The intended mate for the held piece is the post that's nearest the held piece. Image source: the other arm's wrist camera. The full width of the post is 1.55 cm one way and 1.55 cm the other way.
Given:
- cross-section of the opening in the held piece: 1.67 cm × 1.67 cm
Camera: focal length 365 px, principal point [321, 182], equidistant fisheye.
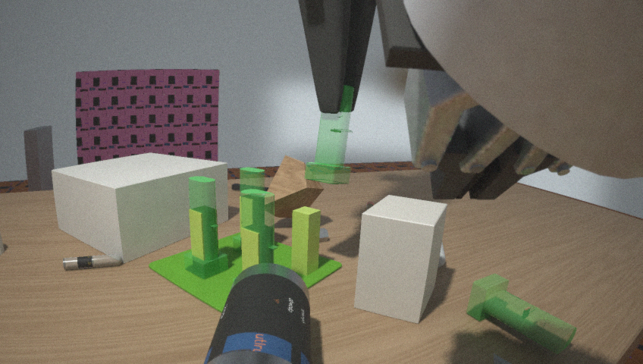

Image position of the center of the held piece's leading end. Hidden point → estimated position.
[326, 181]
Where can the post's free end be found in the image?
[306, 210]
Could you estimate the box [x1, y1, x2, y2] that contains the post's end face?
[292, 206, 320, 214]
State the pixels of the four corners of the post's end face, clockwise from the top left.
[292, 210], [304, 206], [320, 210], [308, 214]
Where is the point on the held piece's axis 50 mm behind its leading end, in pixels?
[335, 117]
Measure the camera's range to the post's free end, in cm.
28.0 cm
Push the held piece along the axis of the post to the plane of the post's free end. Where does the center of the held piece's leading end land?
[325, 208]
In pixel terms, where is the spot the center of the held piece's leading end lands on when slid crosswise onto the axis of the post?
[307, 182]
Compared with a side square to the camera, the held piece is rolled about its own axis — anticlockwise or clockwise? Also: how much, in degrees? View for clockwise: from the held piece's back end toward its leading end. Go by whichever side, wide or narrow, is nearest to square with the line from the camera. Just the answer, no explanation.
clockwise, 32°
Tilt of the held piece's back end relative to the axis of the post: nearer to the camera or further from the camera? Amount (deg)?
further, 7°
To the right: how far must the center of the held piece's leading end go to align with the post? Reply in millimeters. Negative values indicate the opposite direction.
-14.5
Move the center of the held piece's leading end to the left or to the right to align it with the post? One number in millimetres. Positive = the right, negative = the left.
-14.5
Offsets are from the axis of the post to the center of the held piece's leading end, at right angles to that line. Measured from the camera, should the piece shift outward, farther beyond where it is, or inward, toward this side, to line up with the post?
Inward
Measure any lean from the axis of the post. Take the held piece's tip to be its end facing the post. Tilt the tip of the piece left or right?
Right
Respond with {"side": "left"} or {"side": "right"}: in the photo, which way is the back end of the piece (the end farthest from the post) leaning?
{"side": "right"}
